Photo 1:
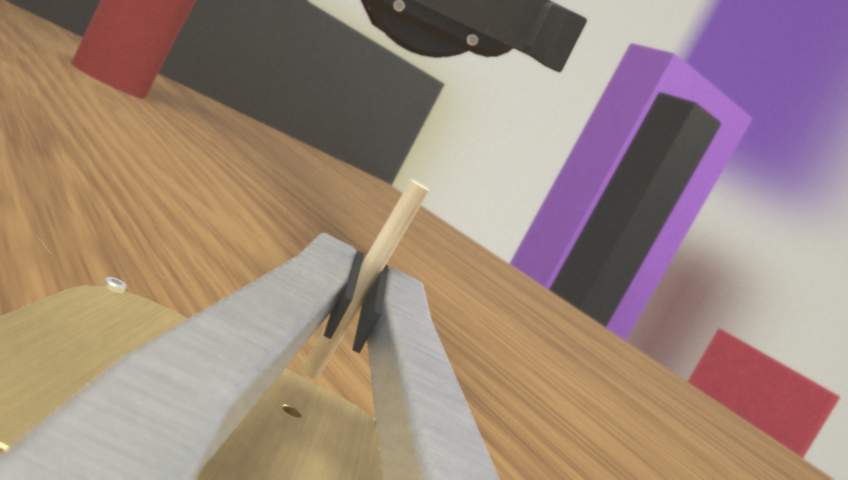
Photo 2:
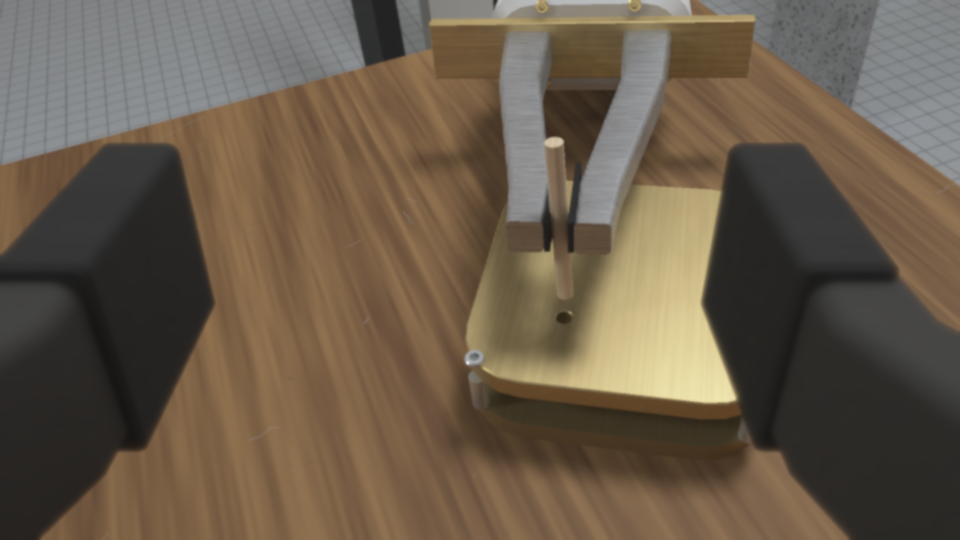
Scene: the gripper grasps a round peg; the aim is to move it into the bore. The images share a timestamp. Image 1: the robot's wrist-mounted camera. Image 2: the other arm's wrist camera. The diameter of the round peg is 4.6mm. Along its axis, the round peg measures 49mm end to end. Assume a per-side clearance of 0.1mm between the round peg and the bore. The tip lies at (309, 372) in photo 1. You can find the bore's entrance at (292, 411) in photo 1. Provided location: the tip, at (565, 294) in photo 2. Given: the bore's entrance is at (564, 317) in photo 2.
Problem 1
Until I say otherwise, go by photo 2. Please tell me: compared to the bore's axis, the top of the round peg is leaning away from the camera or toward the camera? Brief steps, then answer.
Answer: Tip at (565, 294)
30 mm back along its center line: (558, 206)
If it were straight, that would be at (562, 210)
The difference has a component of 4.6 px away from the camera
At about 2.52 px/mm, that's 4.6 / 2.52 = 1.8 mm
Its top leans asin(1.8 / 30) = 3° that way, so its tip points toward the camera
Answer: Away

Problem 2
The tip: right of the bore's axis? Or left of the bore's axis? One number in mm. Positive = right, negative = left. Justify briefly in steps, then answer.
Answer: Tip at (565, 294), bore at (564, 317)
Gap along the axis ≈ 9.7 mm
Pushed straight in, it lands at (566, 317)
Its miss has a component of 1.8 px right
Scale that way ≈ 3.5 px/mm
Offset = 1.8 / 3.5 = 0.5 mm
Answer: 0.5

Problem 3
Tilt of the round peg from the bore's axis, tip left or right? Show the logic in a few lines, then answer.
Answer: Tip at (565, 294)
30 mm back along its center line: (558, 206)
If it were straight, that would be at (562, 210)
The difference has a component of 4.1 px left
At about 3.96 px/mm, that's 4.1 / 3.96 = 1.0 mm
Its top leans asin(1.0 / 30) = 2° that way, so its tip points right
Answer: Right
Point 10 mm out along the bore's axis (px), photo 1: (312, 372)
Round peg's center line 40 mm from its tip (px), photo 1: (399, 220)
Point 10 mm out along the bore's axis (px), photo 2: (563, 292)
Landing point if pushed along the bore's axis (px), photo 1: (290, 409)

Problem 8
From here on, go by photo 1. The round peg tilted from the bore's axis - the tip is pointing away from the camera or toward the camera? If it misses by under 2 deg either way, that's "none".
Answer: Away

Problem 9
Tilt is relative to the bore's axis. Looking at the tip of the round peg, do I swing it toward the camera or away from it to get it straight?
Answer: Toward
